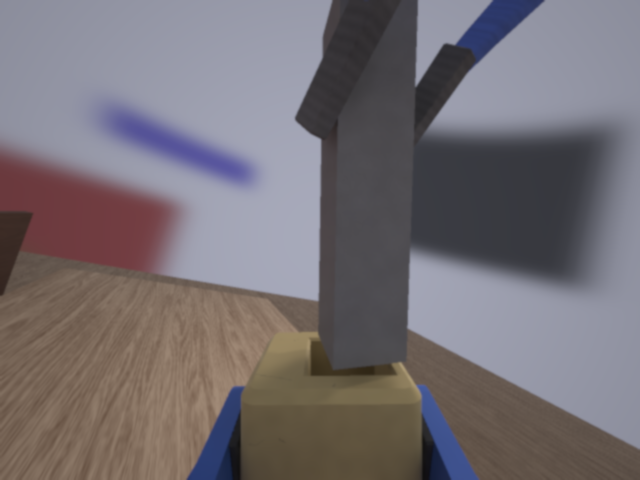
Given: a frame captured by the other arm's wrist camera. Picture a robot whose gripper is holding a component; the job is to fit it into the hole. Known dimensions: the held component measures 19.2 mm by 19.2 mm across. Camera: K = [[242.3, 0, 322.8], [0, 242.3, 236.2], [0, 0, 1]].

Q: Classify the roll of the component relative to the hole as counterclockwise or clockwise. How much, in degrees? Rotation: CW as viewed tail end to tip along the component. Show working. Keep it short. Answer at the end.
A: Across its tip, its midline runs from (324, 349) to (388, 343)
Matched to the hole, that would run from (323, 346) to (391, 346)
So it's rolled about 12° counterclockwise
Answer: Counterclockwise, 12°

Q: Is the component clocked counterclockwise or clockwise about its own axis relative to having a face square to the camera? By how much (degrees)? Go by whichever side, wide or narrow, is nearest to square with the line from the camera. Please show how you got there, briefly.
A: Across its tip, its midline runs from (324, 349) to (388, 343)
Square to the camera, that would run from (324, 343) to (392, 349)
So it's rolled about 21° counterclockwise
Answer: Counterclockwise, 21°

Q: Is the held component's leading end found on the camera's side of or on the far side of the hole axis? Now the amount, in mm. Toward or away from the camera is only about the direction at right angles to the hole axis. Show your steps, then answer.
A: Tip at (357, 346), hole at (345, 353)
Gap along the axis ≈ 3.5 mm
Pushed straight in, it lands at (357, 358)
Its miss has a component of 4.6 px towards the camera
Scale that way ≈ 1.64 px/mm
Offset = 4.6 / 1.64 = 2.8 mm
Answer: Camera's side, 2.8 mm

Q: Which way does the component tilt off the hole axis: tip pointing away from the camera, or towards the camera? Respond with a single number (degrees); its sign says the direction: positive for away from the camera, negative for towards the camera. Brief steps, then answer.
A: If it were straight, the component would be seen about 67° from end-on
It's seen about 63° from end-on
Its tail end leans 67 - 63 = 4° towards the camera, so its tip points away from the camera
Answer: +4

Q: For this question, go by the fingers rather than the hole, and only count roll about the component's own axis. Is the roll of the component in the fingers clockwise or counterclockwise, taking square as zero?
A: Clockwise

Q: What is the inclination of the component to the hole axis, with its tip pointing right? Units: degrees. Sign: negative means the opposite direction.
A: -1
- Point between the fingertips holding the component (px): (350, 151)
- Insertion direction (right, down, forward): [0.00, 1.00, -0.01]
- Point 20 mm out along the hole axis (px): (345, 286)
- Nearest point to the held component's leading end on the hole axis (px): (345, 341)
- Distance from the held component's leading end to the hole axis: 4.4 mm
